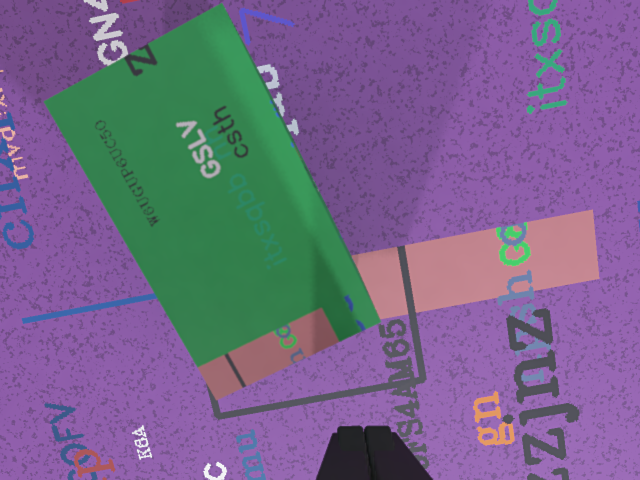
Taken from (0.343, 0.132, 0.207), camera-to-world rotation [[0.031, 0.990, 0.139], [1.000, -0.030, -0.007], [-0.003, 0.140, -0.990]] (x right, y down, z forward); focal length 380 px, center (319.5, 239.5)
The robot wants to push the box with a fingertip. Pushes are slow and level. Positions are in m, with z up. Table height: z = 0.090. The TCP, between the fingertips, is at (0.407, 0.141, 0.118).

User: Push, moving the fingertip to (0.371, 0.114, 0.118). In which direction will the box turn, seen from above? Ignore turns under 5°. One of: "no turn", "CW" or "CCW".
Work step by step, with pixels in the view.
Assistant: The push goes from (363, 438) to (251, 303).
In the view, it goes mostly up.
The center of mass is at (245, 208).
The push's line passes left of the center of mass.
Pushing up, left of the center of mass, turns it clockwise.
Answer: CW

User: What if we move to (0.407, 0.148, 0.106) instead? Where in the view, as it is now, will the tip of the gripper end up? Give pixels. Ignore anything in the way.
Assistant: (383, 408)

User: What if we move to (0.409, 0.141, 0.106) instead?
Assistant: (359, 419)

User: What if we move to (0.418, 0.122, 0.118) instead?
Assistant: (292, 479)

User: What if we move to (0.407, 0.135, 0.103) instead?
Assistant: (340, 405)
